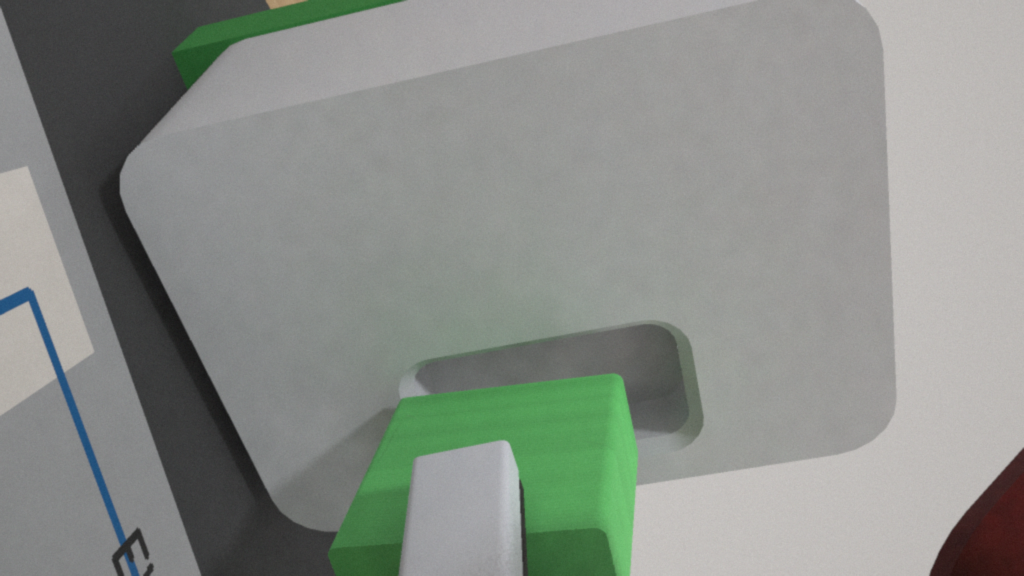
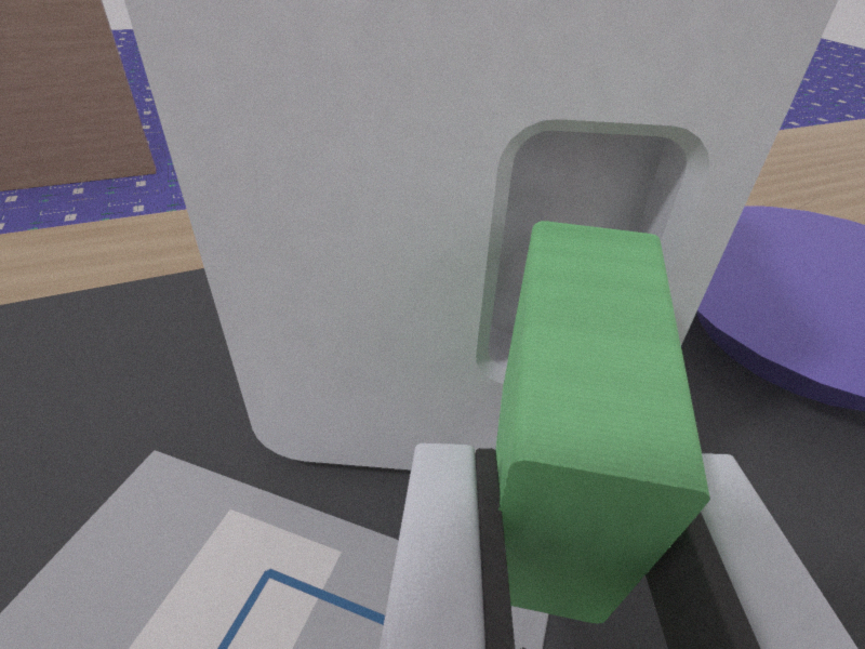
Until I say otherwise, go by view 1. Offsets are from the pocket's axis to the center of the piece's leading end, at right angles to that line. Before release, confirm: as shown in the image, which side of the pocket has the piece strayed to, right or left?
Left
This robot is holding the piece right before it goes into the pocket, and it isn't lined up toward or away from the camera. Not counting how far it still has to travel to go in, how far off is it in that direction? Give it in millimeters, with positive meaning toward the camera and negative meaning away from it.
-1.0 mm
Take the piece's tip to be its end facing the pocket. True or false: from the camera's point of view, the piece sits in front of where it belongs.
False
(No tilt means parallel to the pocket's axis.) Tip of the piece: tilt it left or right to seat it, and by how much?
Left by 7°
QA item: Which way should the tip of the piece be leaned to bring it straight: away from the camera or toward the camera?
The tip should be leaned 5° toward the camera.
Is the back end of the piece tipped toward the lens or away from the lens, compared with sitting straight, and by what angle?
Toward the lens, 5°
